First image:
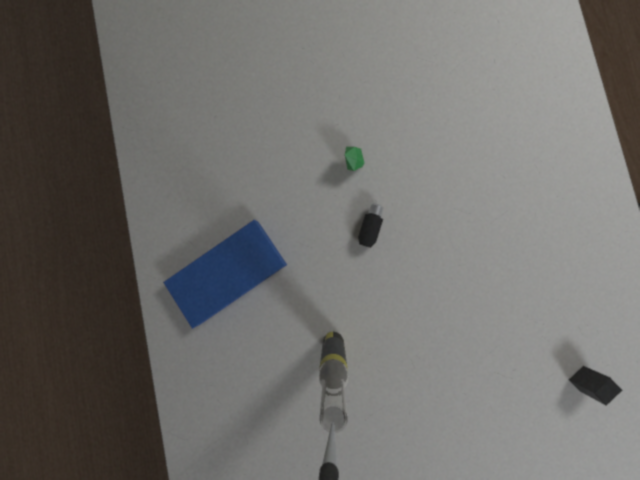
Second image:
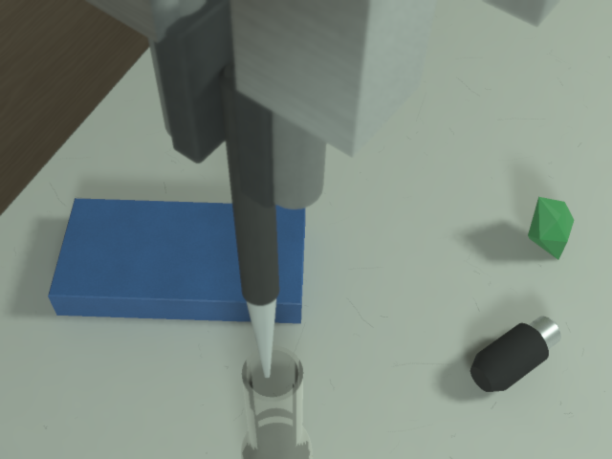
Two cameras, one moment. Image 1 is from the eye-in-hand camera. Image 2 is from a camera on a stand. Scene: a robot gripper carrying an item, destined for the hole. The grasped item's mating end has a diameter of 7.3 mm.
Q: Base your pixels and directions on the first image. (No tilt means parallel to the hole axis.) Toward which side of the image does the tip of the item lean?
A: Right
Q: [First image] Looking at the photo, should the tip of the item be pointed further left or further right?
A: It should be pointed further left.
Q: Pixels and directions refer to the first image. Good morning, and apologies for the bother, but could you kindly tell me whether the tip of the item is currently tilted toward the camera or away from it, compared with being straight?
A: Away
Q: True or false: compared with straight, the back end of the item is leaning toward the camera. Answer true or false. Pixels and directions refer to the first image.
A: true
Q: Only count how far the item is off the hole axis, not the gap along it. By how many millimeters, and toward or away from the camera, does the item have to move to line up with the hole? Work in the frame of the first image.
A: 2 mm toward the camera.
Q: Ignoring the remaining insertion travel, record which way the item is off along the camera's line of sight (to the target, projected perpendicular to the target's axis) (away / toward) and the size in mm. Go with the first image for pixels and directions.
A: Away, 2 mm
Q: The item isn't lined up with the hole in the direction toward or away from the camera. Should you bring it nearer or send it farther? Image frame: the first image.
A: Nearer
